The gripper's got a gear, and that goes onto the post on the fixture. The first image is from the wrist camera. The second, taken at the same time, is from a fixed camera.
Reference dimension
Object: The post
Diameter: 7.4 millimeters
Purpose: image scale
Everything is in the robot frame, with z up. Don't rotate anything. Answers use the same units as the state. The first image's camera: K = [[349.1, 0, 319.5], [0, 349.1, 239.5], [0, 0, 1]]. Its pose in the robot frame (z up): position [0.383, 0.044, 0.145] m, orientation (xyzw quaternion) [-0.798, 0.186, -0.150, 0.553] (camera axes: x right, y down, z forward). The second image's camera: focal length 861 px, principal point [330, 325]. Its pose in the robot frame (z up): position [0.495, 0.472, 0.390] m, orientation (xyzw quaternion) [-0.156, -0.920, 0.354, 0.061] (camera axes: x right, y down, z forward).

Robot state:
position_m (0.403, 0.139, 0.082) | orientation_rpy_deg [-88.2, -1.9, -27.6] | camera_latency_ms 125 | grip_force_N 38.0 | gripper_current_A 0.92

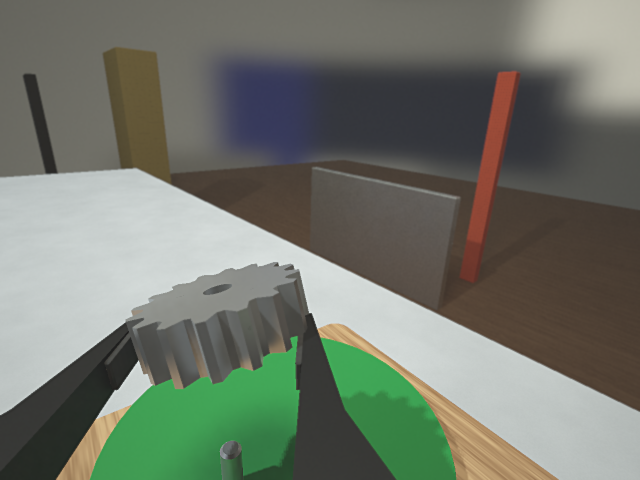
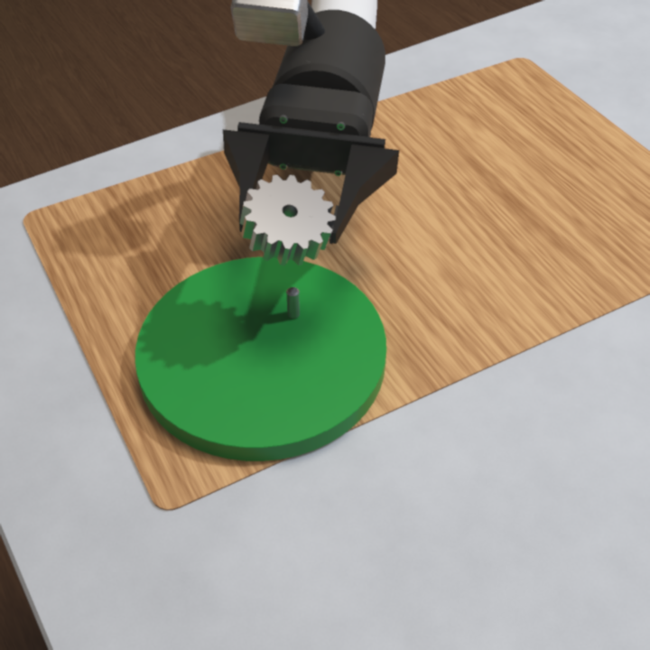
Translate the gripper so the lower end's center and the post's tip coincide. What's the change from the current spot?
(-0.002, 0.002, -0.046)
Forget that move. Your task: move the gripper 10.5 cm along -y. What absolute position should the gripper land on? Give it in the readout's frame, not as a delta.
(0.403, 0.034, 0.082)
